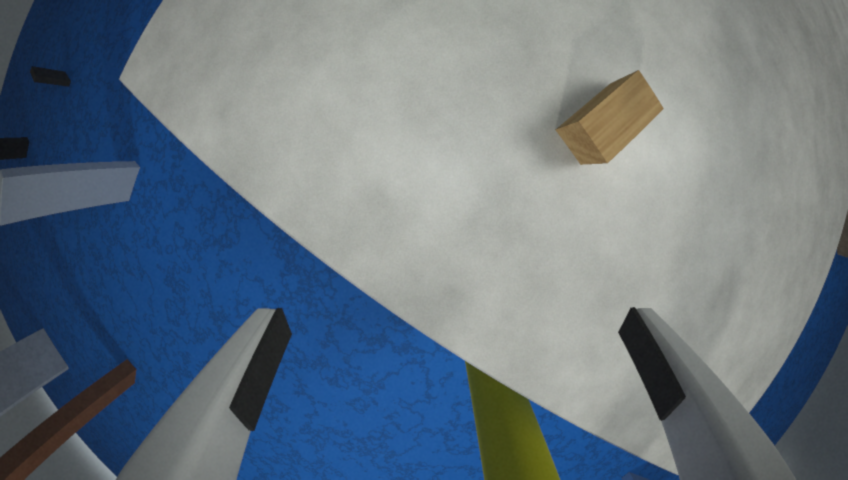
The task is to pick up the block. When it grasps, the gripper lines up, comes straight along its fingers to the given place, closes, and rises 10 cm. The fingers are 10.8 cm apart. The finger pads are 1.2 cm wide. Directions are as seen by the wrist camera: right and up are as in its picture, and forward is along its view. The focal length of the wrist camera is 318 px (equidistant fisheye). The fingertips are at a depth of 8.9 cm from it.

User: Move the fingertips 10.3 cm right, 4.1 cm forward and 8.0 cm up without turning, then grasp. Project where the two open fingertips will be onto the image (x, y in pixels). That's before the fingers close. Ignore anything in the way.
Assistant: (554, 120) and (708, 148)

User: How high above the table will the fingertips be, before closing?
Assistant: 1.6 cm

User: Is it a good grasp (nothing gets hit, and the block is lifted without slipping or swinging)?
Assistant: Yes.
